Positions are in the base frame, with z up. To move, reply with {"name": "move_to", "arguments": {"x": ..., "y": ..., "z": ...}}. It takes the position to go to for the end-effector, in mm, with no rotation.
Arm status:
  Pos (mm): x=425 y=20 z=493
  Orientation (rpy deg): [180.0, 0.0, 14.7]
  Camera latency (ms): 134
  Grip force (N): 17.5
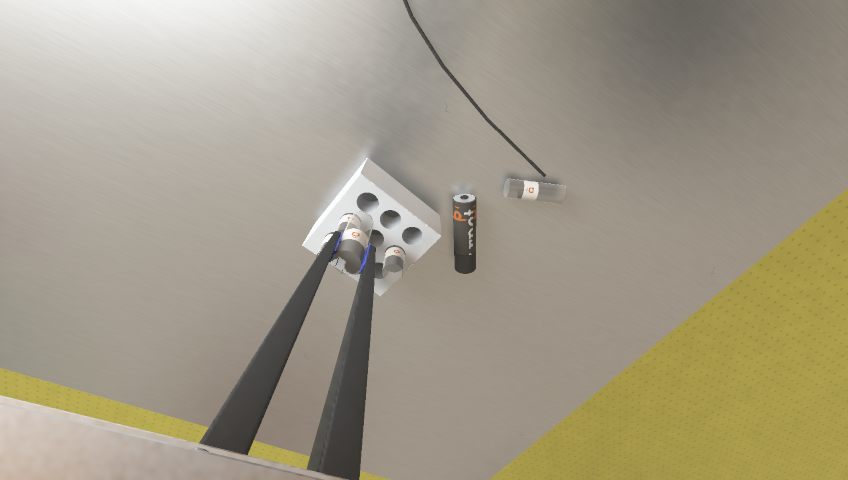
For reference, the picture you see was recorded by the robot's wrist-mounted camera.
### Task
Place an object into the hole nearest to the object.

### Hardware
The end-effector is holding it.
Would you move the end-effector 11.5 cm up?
{"name": "move_to", "arguments": {"x": 425, "y": 20, "z": 608}}
